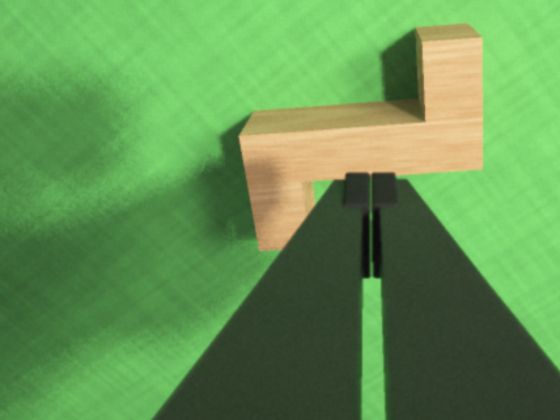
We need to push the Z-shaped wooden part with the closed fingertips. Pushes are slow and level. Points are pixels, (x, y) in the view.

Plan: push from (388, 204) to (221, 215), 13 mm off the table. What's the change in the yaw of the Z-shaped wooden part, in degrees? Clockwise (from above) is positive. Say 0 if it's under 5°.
23
